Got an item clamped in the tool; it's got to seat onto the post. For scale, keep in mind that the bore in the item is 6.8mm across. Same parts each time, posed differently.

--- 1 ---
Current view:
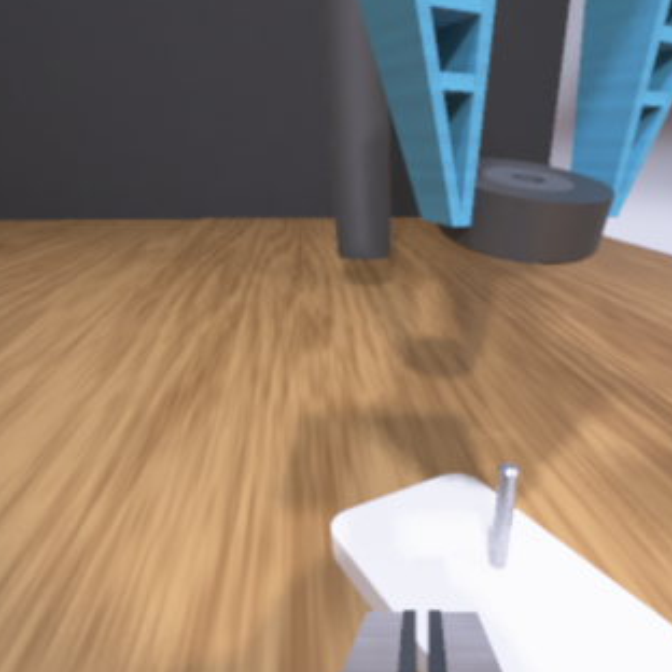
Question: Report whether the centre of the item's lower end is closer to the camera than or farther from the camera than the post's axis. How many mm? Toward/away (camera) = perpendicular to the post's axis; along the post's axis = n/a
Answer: farther, 10.5 mm

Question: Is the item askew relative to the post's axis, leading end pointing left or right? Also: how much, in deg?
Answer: left, 7 deg

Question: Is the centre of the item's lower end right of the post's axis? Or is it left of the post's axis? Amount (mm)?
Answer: left, 4.5 mm
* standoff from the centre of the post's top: 51.7 mm

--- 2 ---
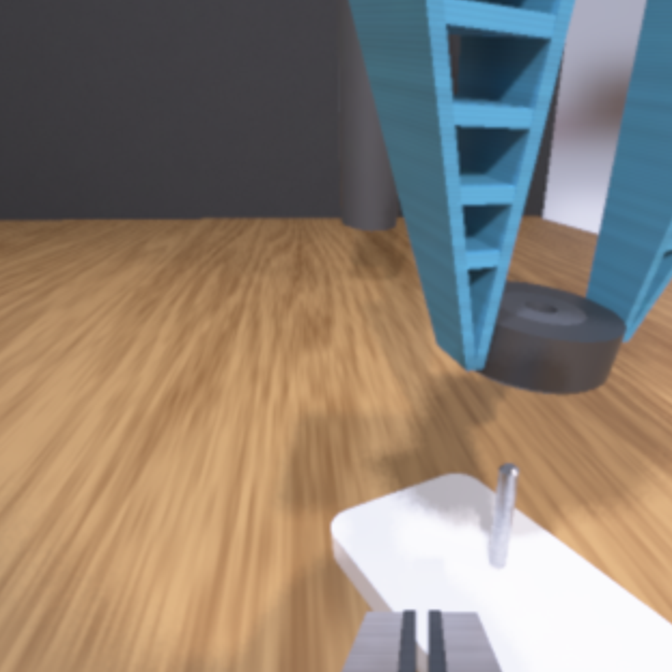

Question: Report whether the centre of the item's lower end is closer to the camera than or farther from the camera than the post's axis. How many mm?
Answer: closer, 1.0 mm

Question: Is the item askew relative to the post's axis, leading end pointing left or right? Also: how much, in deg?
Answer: left, 8 deg

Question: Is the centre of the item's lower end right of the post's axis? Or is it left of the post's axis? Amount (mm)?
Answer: right, 0.9 mm
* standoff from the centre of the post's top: 28.8 mm

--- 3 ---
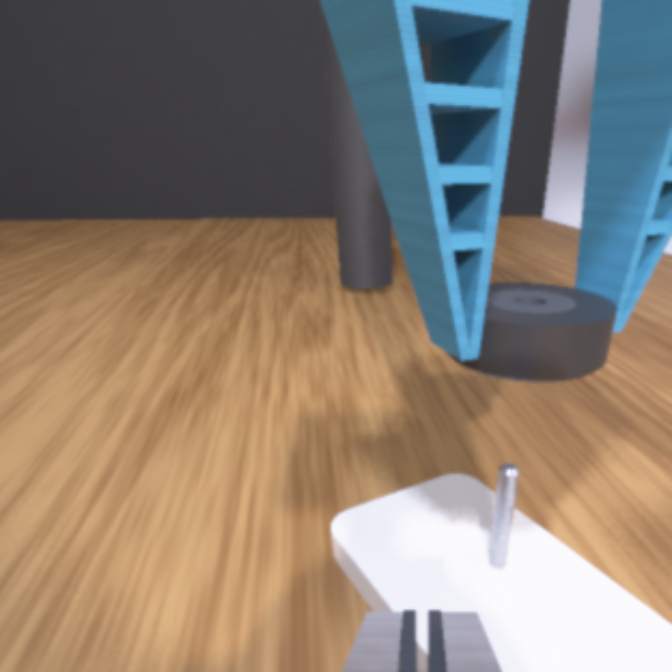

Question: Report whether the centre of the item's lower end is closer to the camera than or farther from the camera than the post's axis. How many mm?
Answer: 0.0 mm

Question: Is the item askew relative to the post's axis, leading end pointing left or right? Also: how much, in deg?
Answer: 0 deg

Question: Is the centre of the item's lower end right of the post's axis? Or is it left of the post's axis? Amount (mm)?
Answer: 0.0 mm
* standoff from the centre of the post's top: 29.5 mm
